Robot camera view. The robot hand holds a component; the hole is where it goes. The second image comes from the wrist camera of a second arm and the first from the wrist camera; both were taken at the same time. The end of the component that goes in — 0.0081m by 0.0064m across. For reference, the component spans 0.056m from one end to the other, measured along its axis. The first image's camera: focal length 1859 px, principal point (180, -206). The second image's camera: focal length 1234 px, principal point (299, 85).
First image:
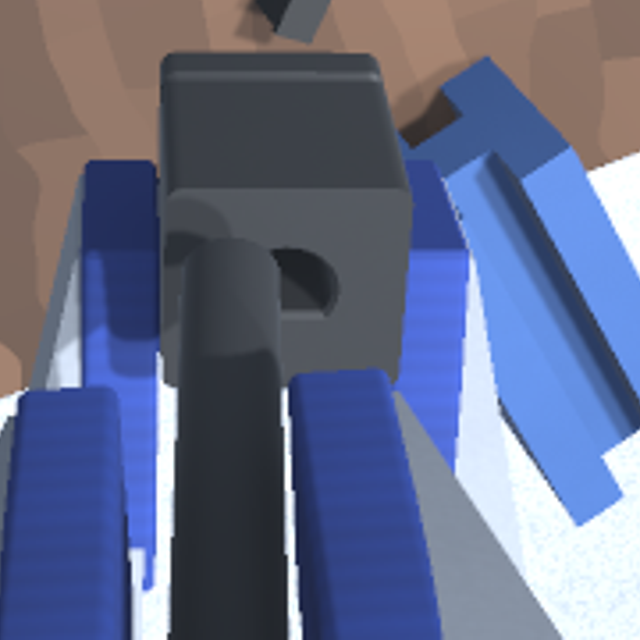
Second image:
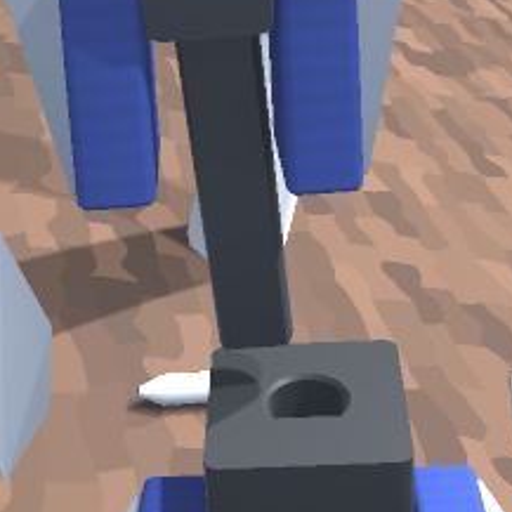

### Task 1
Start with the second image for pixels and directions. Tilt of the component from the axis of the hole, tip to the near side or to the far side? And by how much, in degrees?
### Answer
Far side, 7°
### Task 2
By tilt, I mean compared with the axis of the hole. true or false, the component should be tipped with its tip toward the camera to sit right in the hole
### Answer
true
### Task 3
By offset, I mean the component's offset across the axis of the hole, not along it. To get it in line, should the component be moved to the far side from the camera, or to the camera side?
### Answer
To the camera side, 5.6 mm.
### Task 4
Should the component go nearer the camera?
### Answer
Yes
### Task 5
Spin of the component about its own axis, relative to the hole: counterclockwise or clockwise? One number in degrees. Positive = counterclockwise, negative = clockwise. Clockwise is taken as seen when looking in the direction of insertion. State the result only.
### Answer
-1
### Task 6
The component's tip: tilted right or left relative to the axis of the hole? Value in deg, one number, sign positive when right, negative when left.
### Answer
3
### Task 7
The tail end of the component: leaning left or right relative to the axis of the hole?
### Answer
Left
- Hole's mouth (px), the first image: (285, 291)
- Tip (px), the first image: (230, 272)
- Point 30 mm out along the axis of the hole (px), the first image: (319, 555)
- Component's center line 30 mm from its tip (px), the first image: (228, 583)
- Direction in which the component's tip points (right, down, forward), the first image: [0.03, -0.48, 0.87]
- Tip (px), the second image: (256, 334)
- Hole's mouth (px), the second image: (306, 399)
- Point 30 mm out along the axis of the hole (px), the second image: (297, 143)
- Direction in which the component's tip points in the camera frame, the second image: [0.08, 0.87, 0.49]
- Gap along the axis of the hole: 4.7 mm
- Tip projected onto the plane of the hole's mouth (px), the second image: (258, 370)
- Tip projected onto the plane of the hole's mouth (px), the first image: (227, 238)
